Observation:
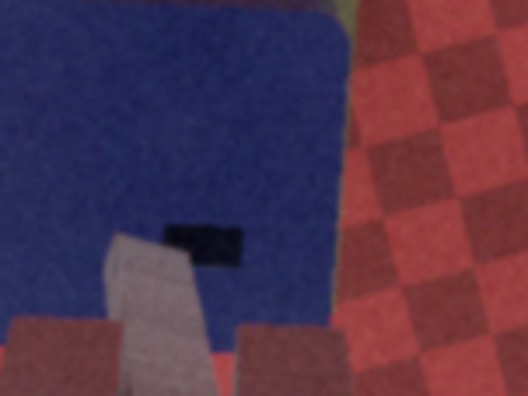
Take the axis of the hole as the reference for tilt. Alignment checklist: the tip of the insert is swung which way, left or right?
left

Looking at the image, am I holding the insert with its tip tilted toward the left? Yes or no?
Yes

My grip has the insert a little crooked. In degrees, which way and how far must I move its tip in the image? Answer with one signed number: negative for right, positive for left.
-6°

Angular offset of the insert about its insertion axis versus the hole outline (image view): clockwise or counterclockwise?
clockwise

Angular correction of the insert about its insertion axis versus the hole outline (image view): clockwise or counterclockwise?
counterclockwise

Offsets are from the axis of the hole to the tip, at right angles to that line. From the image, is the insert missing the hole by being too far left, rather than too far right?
Yes

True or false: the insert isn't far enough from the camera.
True

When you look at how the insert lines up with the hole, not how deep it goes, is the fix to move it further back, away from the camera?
Yes
